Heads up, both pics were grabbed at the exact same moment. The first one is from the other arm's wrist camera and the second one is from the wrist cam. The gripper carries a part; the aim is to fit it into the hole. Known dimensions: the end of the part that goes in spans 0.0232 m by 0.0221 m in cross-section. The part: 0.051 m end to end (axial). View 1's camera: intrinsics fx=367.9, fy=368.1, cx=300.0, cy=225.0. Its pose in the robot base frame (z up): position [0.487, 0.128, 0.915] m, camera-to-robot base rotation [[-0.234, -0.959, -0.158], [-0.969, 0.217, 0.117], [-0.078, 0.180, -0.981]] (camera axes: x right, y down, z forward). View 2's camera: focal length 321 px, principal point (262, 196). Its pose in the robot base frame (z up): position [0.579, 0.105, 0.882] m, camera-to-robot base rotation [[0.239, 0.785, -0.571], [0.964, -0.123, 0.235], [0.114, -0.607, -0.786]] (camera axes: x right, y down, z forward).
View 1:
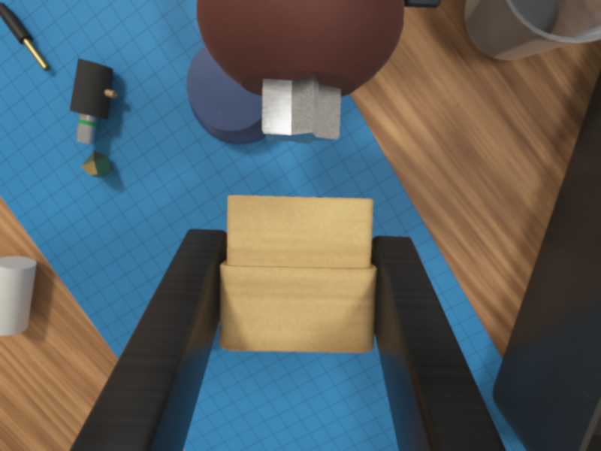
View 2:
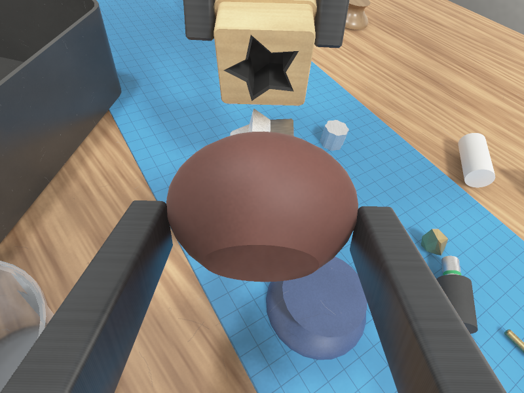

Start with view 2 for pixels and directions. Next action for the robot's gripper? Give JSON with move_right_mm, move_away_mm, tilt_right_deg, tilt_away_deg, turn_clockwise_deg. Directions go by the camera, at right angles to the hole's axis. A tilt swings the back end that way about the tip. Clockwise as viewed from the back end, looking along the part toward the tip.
{"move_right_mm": -0.8, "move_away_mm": -12.7, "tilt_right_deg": 0, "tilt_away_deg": 0, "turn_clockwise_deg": 0}
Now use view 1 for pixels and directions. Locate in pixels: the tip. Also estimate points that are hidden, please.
(297, 138)
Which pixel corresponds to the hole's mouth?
(299, 196)
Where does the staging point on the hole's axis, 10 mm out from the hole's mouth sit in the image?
(300, 158)
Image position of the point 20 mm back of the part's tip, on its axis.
(299, 68)
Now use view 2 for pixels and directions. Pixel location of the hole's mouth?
(263, 71)
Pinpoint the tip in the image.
(264, 131)
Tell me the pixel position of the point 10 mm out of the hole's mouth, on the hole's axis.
(263, 90)
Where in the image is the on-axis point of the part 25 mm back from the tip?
(262, 189)
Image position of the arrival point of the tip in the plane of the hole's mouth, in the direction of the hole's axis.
(265, 99)
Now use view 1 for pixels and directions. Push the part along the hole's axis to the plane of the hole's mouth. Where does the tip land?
(296, 196)
